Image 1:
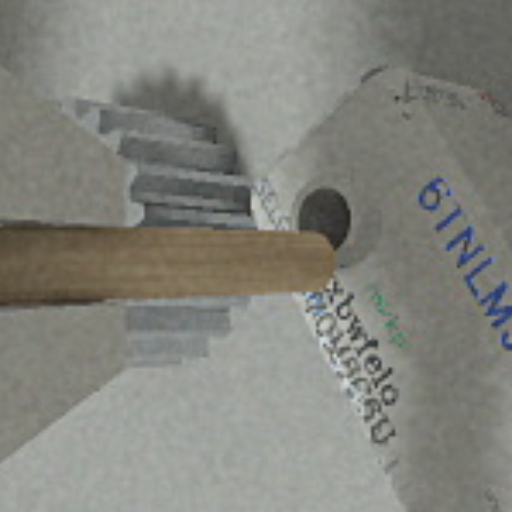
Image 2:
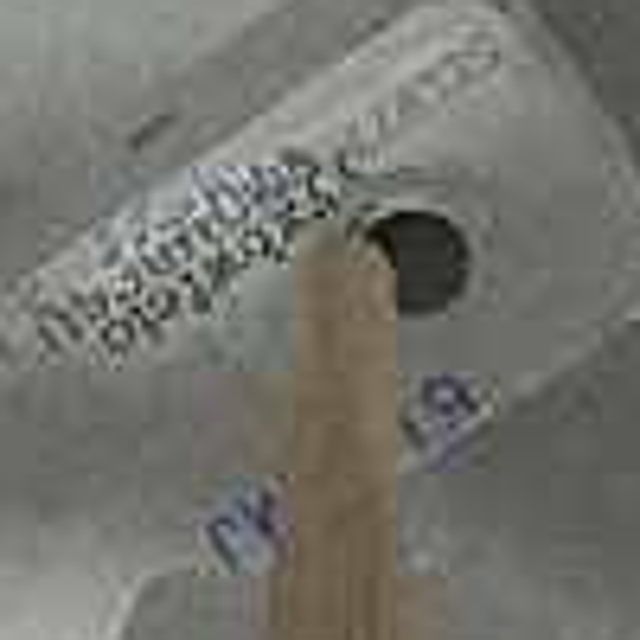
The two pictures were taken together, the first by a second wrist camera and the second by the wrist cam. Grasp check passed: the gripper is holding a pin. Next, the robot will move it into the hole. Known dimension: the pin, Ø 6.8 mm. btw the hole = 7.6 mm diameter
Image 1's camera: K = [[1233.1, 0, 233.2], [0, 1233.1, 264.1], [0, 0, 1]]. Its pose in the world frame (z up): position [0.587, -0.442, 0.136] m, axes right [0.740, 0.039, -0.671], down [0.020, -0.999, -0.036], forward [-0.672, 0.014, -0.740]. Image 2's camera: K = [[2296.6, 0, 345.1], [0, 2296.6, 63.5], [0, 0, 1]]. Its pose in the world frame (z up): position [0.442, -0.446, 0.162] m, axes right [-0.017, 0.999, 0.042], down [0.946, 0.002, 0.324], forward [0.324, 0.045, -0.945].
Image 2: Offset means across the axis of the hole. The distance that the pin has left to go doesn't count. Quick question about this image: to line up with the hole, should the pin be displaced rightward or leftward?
It should be displaced rightward.
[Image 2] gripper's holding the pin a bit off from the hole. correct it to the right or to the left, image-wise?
to the right
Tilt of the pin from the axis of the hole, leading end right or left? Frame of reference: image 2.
right
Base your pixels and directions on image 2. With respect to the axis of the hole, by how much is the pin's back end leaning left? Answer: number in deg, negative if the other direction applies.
3
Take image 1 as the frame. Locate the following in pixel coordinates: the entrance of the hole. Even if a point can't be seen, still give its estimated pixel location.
(323, 220)
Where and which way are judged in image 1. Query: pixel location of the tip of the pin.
(310, 262)
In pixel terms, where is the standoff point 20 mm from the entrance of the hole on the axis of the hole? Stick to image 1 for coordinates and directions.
(200, 208)
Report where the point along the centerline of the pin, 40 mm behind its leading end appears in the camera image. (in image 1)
(34, 265)
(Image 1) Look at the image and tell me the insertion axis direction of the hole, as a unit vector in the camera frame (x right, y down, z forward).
[0.67, 0.04, 0.74]
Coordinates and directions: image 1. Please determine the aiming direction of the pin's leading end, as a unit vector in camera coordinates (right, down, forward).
[0.64, -0.01, 0.77]
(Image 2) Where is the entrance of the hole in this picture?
(412, 264)
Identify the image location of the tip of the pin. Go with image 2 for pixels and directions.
(340, 283)
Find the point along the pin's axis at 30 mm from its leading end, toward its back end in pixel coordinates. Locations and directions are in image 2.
(338, 549)
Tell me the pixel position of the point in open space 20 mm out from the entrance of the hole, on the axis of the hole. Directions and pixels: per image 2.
(437, 409)
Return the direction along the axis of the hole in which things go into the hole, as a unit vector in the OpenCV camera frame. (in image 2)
[-0.04, -0.32, 0.95]
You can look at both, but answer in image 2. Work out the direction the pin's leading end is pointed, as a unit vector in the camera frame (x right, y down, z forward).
[0.00, -0.36, 0.93]
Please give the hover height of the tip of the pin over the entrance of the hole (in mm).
2.4 mm
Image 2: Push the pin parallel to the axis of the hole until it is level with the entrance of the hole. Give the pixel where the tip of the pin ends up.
(338, 267)
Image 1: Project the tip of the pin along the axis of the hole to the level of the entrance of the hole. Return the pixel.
(323, 262)
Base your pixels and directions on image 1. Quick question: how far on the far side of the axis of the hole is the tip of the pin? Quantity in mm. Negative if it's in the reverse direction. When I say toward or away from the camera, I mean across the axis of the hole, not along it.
-0.5
